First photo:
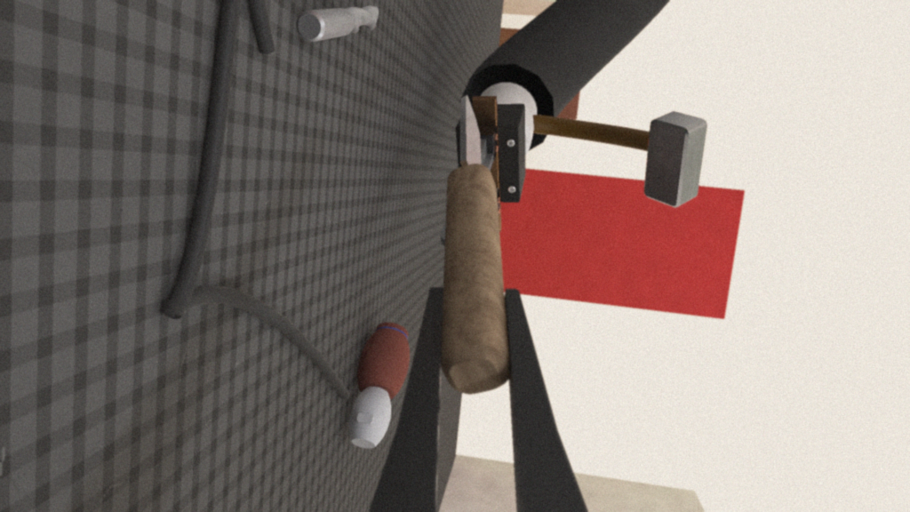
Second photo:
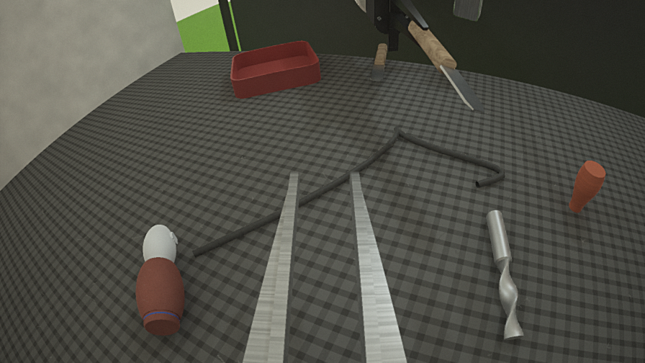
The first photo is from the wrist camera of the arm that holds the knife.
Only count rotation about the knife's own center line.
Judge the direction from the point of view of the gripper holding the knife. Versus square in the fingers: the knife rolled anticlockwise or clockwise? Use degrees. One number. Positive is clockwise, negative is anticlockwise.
-20.4
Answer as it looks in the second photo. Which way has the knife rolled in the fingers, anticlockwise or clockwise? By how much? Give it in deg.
20.4° clockwise
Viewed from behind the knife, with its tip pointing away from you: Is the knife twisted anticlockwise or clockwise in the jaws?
Anticlockwise
